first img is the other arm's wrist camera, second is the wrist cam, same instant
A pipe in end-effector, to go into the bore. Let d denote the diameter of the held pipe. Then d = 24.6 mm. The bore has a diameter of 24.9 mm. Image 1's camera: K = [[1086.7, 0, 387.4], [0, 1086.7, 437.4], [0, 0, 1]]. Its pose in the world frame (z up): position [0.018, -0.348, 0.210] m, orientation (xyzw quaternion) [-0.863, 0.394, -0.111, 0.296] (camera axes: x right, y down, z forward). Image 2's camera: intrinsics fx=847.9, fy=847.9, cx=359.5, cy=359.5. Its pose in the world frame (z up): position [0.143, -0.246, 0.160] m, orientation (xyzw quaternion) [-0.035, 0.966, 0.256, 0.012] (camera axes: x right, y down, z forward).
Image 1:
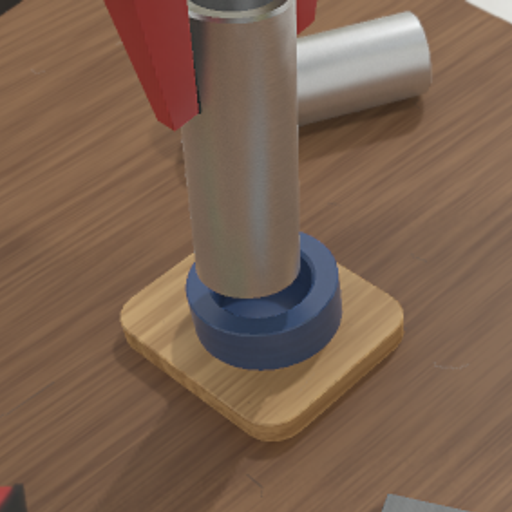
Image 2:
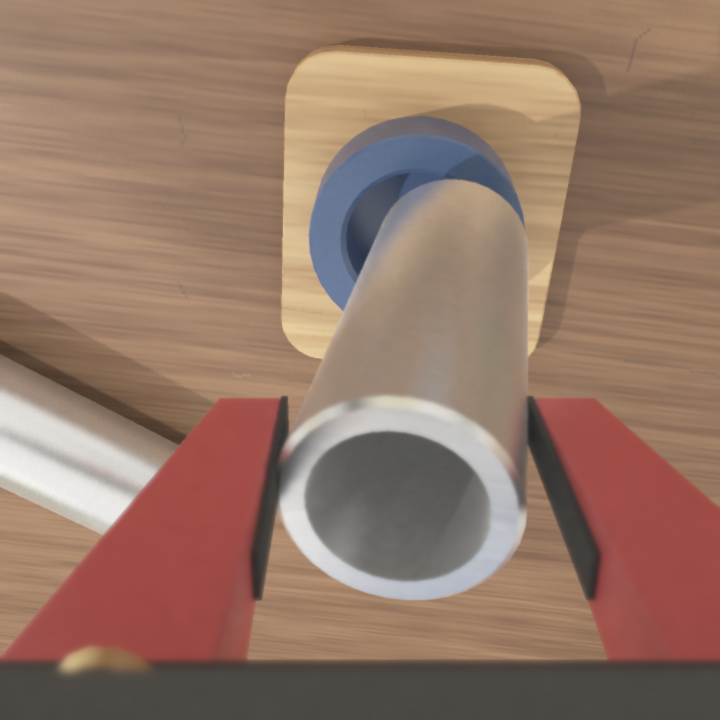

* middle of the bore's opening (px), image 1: [261, 278]
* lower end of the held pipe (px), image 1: [248, 264]
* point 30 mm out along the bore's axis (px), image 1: [244, 183]
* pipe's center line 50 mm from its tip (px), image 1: [236, 68]
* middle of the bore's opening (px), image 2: [416, 242]
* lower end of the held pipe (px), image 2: [451, 253]
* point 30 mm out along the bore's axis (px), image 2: [419, 320]
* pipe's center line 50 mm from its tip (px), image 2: [416, 417]
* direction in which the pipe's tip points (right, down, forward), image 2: [0.17, -0.48, 0.86]
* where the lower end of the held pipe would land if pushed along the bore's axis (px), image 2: [448, 229]
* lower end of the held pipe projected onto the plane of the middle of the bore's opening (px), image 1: [254, 295]
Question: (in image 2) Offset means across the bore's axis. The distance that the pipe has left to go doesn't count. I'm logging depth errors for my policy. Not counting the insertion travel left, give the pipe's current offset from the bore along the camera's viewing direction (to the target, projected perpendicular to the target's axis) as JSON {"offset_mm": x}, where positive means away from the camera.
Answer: {"offset_mm": -2}
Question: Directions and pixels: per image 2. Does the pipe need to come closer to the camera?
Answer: No.
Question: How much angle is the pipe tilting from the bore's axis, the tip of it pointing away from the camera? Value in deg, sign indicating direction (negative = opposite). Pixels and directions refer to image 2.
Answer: 1
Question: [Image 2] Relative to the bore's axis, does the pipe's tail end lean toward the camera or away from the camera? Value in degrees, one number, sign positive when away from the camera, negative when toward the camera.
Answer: -1
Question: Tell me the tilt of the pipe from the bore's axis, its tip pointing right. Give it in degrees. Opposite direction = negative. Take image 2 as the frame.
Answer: 7
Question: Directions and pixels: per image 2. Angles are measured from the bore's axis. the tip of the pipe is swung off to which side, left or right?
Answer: right
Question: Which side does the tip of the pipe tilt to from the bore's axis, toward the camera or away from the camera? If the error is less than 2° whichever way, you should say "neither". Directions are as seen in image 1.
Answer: toward
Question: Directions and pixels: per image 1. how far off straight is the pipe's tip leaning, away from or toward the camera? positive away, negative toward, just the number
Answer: -5°
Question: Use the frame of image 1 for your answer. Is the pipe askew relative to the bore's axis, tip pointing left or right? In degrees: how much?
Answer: left, 6°
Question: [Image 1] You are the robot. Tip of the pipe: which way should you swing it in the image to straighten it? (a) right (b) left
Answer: a
